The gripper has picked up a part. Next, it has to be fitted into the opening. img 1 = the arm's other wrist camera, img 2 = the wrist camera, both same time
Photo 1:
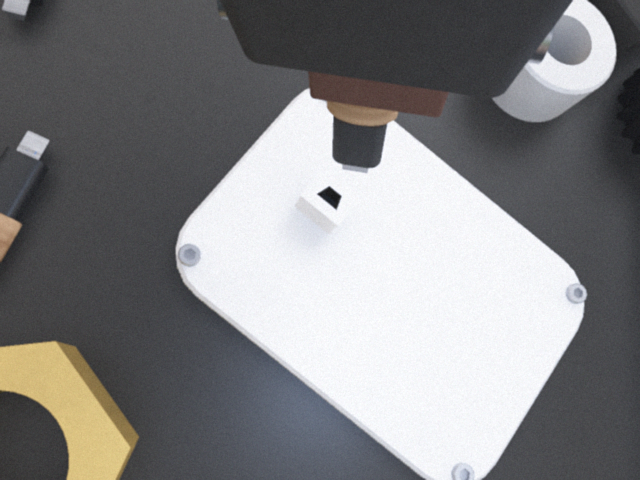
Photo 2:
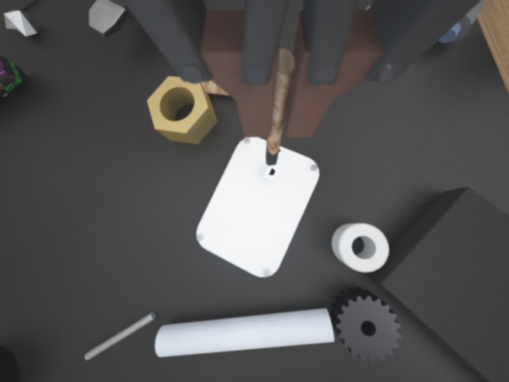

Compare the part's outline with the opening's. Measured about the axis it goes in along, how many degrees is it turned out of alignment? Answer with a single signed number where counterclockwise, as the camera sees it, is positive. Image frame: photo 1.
+26 degrees
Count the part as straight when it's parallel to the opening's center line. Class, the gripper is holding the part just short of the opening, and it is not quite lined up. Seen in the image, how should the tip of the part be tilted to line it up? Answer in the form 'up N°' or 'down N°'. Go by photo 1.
up 10°
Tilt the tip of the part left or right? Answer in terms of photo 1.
Left
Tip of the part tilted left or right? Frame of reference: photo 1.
Right
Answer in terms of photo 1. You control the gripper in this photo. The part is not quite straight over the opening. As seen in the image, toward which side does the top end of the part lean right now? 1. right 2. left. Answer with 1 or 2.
2
